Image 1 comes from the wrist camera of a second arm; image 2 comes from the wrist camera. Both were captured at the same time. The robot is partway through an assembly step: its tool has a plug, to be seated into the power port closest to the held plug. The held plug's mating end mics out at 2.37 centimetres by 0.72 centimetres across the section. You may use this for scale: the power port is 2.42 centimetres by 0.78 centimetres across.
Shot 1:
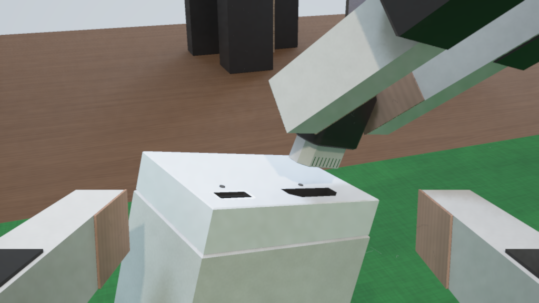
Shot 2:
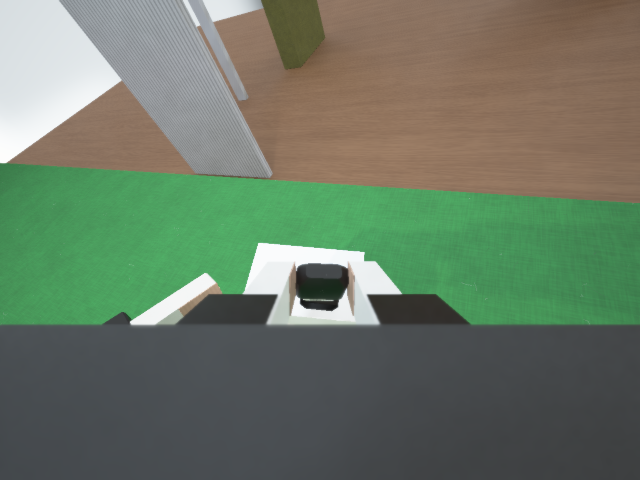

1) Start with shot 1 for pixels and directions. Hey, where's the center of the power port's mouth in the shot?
[312, 192]
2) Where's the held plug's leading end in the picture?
[316, 163]
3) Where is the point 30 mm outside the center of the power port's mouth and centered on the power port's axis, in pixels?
[333, 112]
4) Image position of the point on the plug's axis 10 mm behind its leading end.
[327, 138]
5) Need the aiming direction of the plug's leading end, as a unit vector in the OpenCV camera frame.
[-0.34, 0.91, 0.25]
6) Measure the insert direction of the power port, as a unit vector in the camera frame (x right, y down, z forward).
[-0.23, 0.94, 0.24]
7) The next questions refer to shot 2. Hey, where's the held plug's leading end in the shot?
[318, 294]
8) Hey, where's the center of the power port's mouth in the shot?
[318, 303]
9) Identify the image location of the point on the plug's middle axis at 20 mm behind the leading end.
[321, 281]
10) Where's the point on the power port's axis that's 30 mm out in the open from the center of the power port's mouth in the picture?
[319, 280]
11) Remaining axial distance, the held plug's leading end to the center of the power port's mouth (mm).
11 mm
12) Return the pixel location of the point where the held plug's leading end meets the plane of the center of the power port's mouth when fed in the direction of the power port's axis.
[318, 302]
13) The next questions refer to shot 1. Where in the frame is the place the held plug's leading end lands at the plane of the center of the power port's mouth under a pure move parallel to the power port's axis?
[309, 191]
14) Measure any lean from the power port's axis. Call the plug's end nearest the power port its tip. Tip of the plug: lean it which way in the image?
Right
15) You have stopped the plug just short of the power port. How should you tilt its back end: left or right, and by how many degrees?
Left, 7°
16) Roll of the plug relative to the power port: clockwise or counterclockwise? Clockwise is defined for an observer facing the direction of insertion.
Counterclockwise
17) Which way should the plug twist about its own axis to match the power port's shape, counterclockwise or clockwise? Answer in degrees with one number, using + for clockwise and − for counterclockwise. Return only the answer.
6
